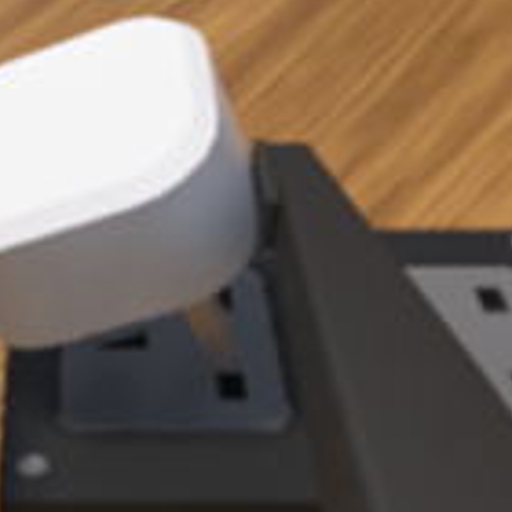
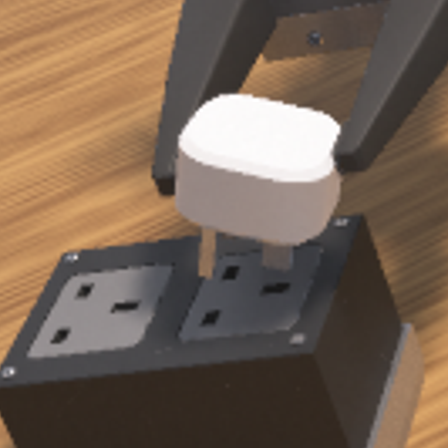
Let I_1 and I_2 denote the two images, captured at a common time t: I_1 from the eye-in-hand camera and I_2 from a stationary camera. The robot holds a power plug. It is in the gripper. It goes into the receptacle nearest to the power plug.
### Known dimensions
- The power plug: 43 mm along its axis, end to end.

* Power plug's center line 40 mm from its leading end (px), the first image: (63, 132)
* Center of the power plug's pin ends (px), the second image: (251, 261)
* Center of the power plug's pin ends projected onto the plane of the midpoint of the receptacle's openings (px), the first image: (159, 356)
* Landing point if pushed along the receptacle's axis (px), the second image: (259, 282)
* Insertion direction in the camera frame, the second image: [0.23, 0.79, 0.57]
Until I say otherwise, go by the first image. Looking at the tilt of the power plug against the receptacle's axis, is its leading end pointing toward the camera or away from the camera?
Away
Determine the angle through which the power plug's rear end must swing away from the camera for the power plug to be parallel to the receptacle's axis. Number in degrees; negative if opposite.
8
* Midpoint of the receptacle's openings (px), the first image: (167, 340)
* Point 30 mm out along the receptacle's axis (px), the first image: (177, 188)
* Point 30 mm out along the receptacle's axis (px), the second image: (217, 205)
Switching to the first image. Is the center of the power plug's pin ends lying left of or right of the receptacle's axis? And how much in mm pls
Left, 1 mm
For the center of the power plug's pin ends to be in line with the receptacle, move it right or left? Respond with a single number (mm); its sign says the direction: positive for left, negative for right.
-1
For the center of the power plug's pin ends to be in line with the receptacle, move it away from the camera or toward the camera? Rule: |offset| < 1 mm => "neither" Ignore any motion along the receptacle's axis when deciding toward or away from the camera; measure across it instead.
Away
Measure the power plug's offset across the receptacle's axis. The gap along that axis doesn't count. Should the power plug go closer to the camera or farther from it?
Farther
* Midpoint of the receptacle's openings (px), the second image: (251, 291)
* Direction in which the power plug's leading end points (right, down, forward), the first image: [0.39, 0.66, 0.64]
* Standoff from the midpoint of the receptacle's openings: 8 mm
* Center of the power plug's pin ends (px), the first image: (162, 320)
